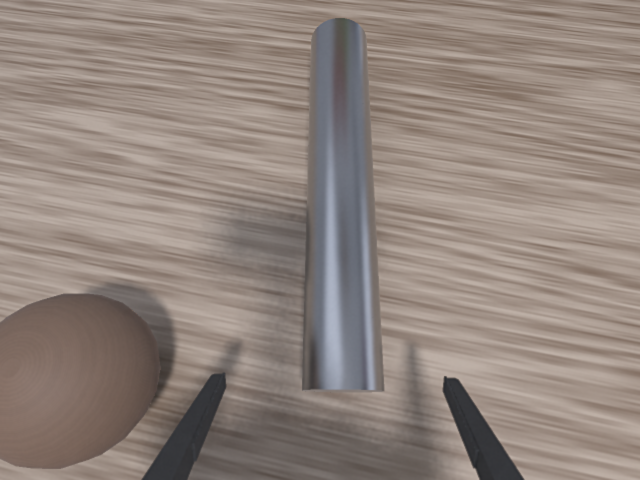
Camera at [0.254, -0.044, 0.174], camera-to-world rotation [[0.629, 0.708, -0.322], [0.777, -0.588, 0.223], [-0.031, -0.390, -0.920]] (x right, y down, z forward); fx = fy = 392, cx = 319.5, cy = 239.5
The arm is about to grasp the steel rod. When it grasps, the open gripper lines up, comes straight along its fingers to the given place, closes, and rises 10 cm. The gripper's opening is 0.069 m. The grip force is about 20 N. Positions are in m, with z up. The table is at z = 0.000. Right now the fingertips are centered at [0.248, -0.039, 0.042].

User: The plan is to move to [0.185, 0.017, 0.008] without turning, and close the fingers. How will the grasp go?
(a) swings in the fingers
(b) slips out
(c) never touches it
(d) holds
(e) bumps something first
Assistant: d

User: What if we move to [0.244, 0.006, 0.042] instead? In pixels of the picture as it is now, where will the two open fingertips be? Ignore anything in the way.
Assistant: [325, 283] and [526, 285]

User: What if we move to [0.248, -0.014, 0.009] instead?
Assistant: [297, 344] and [466, 346]

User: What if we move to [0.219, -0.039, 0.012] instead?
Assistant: [205, 326] and [372, 328]
